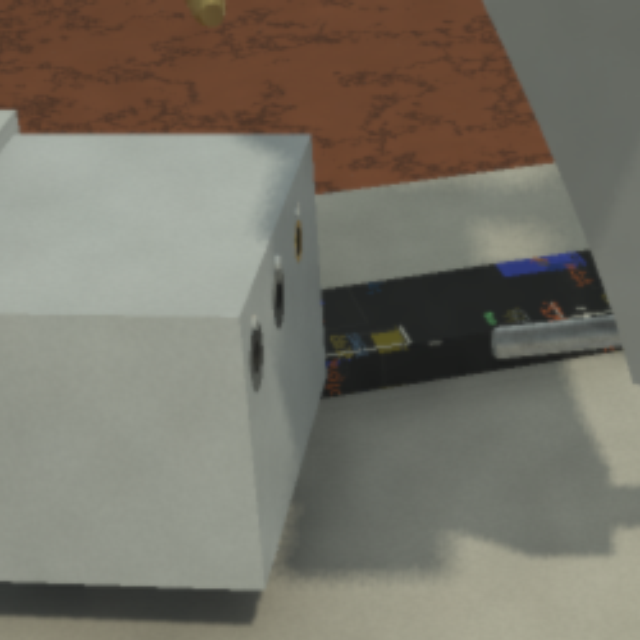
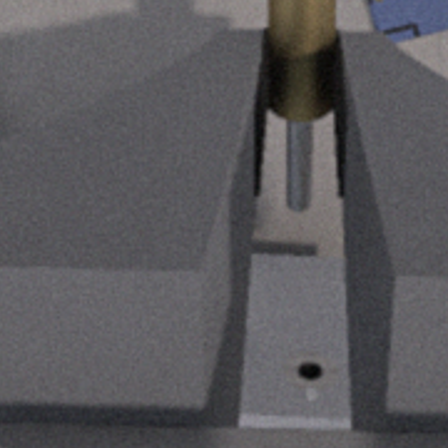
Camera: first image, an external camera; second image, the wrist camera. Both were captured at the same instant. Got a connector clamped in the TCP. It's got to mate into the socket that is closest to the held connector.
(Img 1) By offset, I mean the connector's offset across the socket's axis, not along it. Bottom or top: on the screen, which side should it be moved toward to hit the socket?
bottom

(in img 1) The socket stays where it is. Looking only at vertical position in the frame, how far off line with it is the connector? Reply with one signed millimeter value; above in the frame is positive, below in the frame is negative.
+2 mm

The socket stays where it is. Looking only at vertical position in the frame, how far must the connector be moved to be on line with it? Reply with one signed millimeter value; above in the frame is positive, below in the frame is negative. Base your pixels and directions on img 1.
-2 mm

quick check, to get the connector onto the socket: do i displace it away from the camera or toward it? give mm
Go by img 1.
toward the camera, 3 mm

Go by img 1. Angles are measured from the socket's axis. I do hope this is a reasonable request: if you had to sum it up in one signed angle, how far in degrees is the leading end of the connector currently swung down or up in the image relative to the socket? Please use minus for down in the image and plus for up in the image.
-7°

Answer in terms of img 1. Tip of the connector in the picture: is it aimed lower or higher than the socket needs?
lower

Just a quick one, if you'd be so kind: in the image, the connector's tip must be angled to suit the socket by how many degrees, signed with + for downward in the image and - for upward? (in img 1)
-7°
